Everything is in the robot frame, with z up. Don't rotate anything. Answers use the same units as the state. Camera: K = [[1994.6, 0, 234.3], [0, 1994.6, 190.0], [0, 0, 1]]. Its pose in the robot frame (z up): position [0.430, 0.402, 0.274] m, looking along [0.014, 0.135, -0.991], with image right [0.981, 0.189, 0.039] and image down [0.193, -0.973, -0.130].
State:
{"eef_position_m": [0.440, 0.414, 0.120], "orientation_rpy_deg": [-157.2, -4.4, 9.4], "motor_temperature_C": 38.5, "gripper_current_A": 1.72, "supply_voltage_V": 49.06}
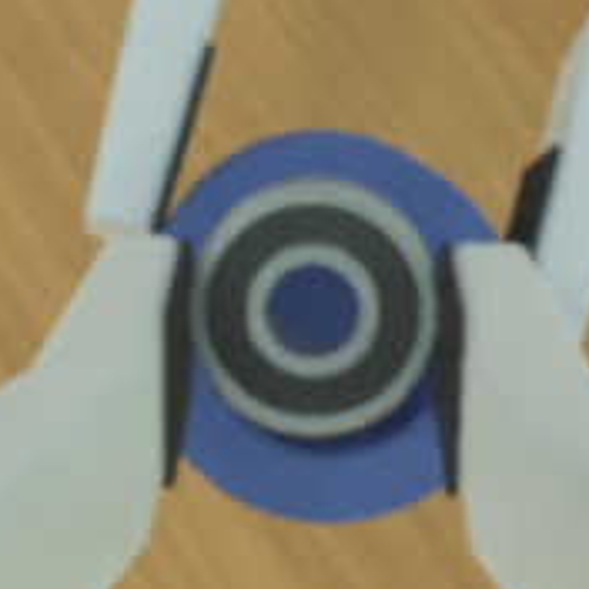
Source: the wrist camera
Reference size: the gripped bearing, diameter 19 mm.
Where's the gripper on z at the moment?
0.120
